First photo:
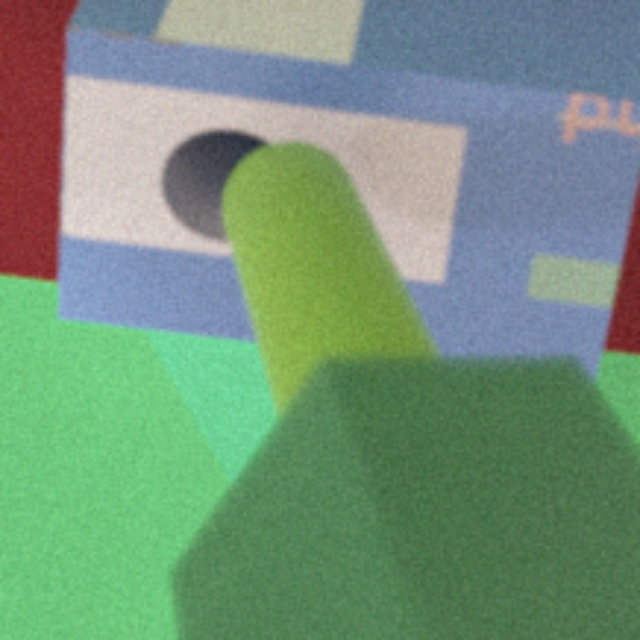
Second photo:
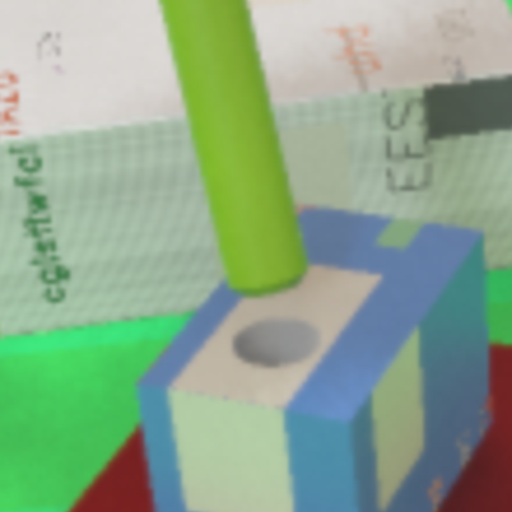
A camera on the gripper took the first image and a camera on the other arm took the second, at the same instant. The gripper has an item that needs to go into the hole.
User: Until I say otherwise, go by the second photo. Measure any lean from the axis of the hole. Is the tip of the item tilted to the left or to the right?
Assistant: The tip is tilted to the right.

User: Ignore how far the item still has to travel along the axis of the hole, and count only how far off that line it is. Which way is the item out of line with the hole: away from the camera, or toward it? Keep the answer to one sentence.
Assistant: It is out of line away from the camera.

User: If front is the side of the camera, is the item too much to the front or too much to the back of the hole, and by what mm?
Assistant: Too much to the back, 4.9 mm.

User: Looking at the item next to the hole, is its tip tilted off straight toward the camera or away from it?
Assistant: Its tip is tilted off toward the camera.

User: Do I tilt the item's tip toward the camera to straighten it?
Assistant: No.
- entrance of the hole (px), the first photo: (229, 187)
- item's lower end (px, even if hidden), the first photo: (287, 198)
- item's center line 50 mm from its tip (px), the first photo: (442, 596)
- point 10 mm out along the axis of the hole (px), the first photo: (204, 271)
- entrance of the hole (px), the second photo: (276, 342)
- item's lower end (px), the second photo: (271, 288)
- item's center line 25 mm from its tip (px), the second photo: (215, 54)
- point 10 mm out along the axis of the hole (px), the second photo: (268, 260)
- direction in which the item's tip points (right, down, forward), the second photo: [0.21, 0.90, 0.38]
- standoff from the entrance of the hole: 3.6 mm
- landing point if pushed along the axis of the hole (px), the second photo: (274, 318)
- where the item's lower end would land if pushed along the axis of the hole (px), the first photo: (294, 169)

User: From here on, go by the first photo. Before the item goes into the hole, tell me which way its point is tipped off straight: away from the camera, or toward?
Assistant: Away

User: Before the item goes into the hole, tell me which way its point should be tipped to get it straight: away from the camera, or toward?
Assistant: Toward
